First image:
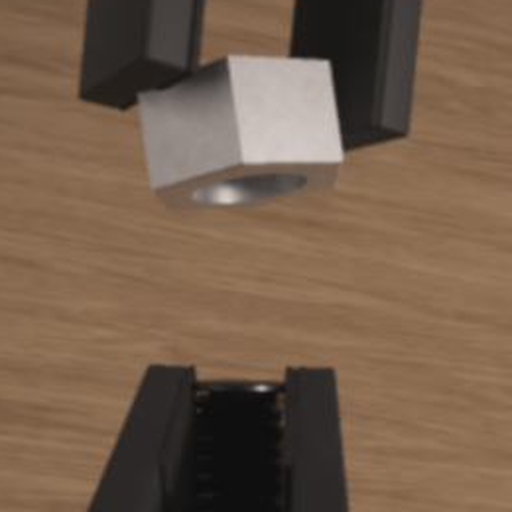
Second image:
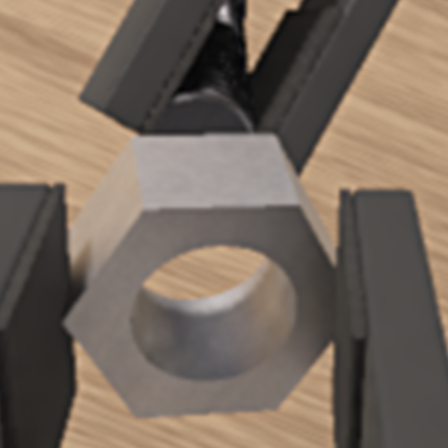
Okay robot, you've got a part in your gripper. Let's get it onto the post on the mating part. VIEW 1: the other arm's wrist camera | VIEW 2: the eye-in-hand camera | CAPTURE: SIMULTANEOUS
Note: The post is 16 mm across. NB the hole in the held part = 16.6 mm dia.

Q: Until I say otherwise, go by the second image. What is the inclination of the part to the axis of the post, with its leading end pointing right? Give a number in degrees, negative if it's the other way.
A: -7
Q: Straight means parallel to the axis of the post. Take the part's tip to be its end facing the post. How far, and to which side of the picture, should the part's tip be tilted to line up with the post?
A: 7° to the right
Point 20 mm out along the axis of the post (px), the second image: (197, 225)
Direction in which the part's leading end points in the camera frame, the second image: [-0.16, -0.51, 0.85]
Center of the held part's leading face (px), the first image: (250, 188)
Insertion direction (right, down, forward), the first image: [-0.01, 1.00, 0.01]
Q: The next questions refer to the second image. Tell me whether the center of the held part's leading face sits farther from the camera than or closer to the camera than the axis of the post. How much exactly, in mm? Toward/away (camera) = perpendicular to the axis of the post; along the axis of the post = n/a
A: Closer, 3 mm
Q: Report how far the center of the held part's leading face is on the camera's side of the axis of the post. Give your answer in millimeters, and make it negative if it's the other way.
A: +3
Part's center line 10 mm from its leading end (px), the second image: (209, 294)
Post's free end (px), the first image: (238, 381)
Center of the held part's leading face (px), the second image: (196, 237)
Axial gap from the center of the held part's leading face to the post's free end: 27 mm
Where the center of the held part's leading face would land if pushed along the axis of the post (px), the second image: (196, 132)
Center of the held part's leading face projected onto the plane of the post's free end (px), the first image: (247, 382)
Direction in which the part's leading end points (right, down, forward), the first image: [0.14, 0.99, 0.00]
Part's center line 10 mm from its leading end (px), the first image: (240, 118)
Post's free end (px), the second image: (197, 150)
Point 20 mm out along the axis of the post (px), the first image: (240, 242)
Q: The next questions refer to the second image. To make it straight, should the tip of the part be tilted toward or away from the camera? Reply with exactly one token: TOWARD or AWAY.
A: AWAY
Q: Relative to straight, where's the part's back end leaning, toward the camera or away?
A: It's leaning away from the camera.
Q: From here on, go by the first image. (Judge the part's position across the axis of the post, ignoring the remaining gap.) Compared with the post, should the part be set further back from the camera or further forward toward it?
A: Further back
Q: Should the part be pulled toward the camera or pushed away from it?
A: pushed
